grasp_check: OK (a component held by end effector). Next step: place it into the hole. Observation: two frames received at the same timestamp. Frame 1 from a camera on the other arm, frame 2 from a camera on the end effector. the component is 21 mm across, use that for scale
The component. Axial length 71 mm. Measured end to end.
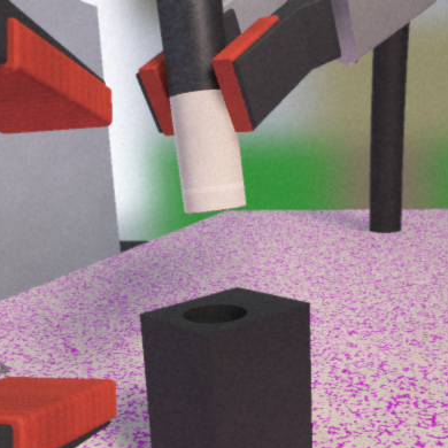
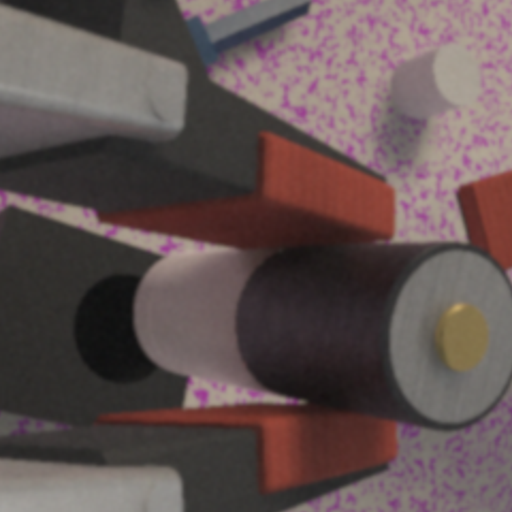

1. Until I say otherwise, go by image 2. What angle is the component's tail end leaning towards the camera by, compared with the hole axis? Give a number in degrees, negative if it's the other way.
1
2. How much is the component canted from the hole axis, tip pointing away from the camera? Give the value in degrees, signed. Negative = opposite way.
1
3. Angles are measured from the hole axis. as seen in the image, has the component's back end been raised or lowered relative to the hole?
it's been lowered.
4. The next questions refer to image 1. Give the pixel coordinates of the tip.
[215, 209]
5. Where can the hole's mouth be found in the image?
[215, 313]
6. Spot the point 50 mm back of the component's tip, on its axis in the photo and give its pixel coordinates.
[196, 56]
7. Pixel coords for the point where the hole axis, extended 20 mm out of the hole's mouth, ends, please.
[212, 258]
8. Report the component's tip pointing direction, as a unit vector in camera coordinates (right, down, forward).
[0.12, 0.98, 0.18]
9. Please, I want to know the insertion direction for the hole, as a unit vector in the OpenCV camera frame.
[0.05, 0.97, 0.23]
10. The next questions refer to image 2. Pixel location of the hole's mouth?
[124, 328]
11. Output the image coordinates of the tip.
[188, 312]
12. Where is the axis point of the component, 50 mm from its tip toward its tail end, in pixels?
[353, 327]
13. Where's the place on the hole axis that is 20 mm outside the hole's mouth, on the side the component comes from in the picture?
[160, 324]
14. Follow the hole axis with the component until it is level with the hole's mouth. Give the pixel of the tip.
[116, 322]
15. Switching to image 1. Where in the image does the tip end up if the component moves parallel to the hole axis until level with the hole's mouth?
[221, 312]
